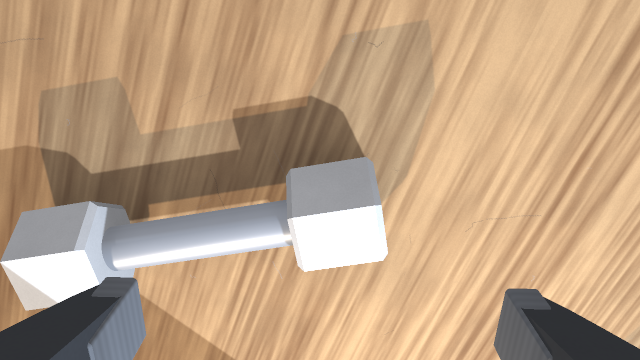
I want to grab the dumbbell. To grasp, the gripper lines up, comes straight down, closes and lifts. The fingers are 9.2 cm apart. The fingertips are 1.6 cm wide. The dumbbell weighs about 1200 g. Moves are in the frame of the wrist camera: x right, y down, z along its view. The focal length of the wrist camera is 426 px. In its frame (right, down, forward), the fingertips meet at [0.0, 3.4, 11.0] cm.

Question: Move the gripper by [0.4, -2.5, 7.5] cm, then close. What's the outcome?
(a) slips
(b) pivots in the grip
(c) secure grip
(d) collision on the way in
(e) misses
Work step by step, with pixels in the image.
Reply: Open fingertips: [224, 197] and [436, 203]
Their height above the table: 5.5 cm
Way in: clear.
Between the pads: nothing. They close 0.4 cm short of it.
Answer: e

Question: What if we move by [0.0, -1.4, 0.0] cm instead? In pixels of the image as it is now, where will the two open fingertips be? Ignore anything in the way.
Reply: [142, 252] and [498, 262]

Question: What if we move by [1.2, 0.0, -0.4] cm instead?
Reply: [183, 312] and [554, 323]
